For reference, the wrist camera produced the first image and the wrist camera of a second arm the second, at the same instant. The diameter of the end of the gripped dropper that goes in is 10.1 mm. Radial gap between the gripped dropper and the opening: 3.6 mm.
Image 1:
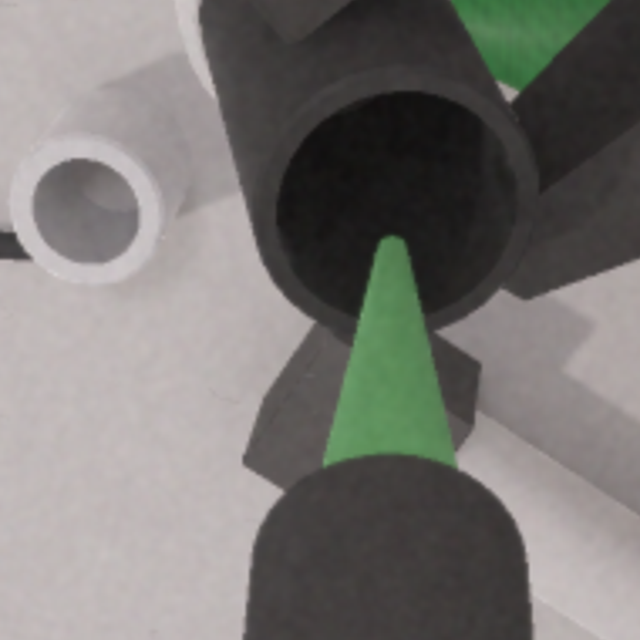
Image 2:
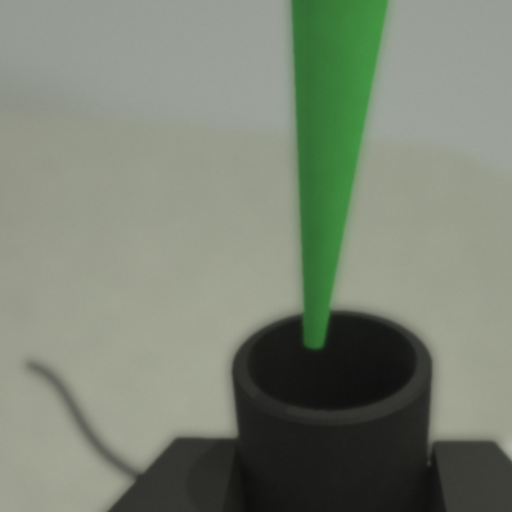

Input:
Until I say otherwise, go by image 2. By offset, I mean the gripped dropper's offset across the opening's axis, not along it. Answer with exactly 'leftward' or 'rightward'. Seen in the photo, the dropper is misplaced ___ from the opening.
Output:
leftward
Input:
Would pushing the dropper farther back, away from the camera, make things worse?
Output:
Yes
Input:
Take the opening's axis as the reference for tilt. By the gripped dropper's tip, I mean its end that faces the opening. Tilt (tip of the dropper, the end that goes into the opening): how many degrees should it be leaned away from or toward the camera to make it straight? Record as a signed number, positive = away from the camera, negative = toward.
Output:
8°
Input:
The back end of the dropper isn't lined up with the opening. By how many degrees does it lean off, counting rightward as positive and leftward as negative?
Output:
+6°
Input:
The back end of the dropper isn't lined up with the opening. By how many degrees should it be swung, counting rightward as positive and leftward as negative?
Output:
-6°
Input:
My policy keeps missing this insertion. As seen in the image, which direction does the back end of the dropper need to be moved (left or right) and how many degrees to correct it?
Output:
Left, 6 degrees
